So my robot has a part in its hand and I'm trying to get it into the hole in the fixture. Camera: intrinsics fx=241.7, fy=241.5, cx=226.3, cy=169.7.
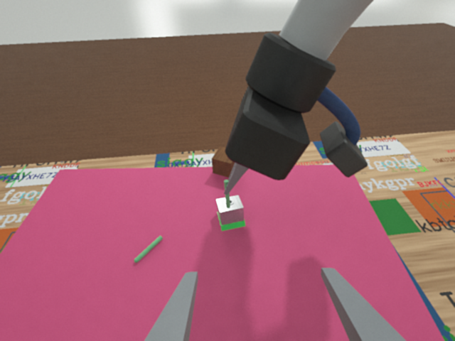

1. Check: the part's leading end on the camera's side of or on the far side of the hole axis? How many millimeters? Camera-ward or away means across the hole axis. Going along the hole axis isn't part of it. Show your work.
Tip at (228, 208), hole at (229, 201)
Gap along the axis ≈ 1.6 mm
Pushed straight in, it lands at (228, 209)
Its miss has a component of 7.2 px towards the camera
Scale that way ≈ 0.48 px/mm
Offset = 7.2 / 0.48 = 15.0 mm
=> 15.0 mm to the camera's side
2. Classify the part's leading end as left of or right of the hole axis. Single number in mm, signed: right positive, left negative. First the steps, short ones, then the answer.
Tip at (228, 208), hole at (229, 201)
Gap along the axis ≈ 1.6 mm
Pushed straight in, it lands at (228, 209)
Its miss has a component of 1.4 px left
Scale that way ≈ 0.74 px/mm
Offset = 1.4 / 0.74 = 1.9 mm
=> -1.9
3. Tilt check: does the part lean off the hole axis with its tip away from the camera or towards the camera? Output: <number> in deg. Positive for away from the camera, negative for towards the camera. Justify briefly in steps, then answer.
Tip at (228, 208)
30 mm back along its center line: (226, 189)
If it were straight, that would be at (226, 189)
The difference has a component of 0.0 px away from the camera
At about 0.48 px/mm, that's 0.0 / 0.48 = 0.0 mm
Its rear end leans asin(0.0 / 30) = 0° that way
=> 0
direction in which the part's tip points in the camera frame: [0.07, 0.85, 0.53]
